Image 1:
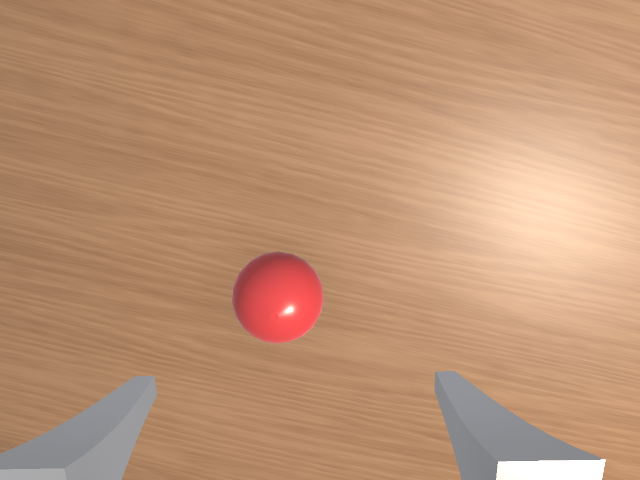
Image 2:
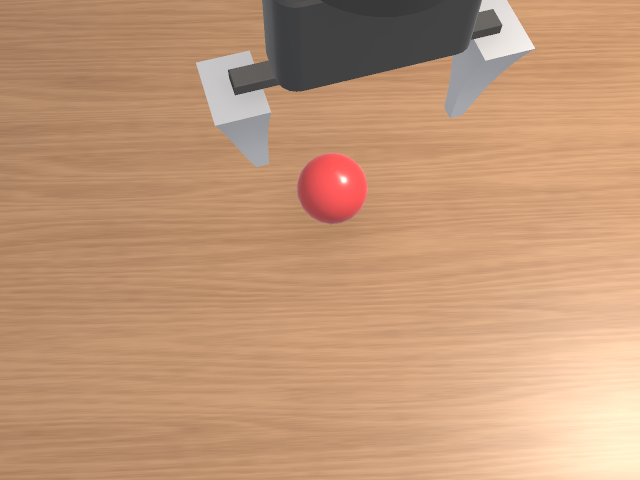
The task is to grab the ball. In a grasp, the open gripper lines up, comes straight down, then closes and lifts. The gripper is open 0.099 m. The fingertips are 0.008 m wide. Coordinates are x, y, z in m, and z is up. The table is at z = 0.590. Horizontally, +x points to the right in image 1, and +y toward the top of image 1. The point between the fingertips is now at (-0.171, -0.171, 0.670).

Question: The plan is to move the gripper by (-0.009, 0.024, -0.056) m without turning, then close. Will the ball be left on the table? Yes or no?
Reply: Yes

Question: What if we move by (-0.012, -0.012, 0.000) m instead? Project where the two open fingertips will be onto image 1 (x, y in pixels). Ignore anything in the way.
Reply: (124, 414) and (398, 409)

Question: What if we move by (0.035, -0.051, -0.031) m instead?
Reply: (267, 445) and (489, 441)

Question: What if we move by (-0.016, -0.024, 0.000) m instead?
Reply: (119, 441) and (387, 437)

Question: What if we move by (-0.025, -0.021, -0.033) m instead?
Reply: (127, 382) and (356, 378)

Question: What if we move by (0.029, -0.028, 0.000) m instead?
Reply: (241, 450) and (507, 446)

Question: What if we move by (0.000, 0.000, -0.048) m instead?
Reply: (189, 323) and (410, 319)

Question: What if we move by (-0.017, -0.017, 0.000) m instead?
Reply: (113, 425) and (384, 420)

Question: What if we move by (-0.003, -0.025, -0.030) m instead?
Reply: (177, 394) and (408, 390)
